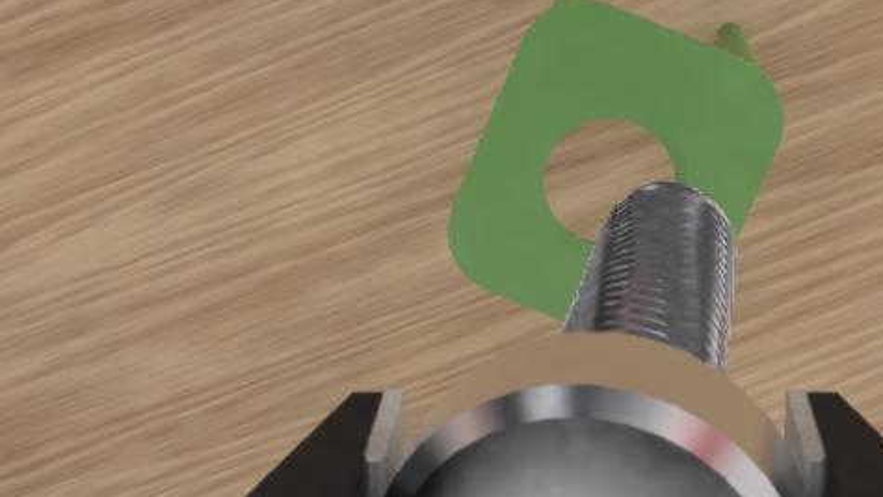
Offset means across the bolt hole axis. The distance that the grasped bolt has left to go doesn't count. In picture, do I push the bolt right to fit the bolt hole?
No
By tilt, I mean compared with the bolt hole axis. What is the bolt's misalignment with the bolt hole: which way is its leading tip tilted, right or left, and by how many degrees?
Right, 7 degrees
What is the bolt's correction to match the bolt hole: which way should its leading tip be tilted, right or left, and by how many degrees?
Left, 7 degrees
